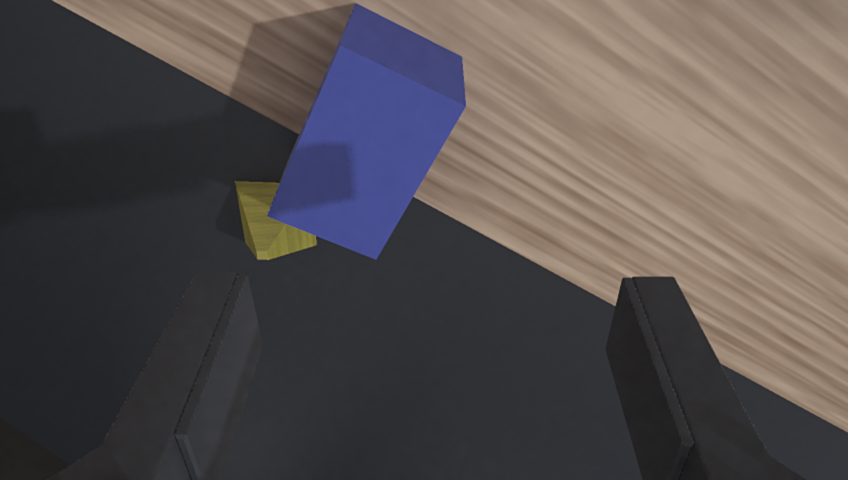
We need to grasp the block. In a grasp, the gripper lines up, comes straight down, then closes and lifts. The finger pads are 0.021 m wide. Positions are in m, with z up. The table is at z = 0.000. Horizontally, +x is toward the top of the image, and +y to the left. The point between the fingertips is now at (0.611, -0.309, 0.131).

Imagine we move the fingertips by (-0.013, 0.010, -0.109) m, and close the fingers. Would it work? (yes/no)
no
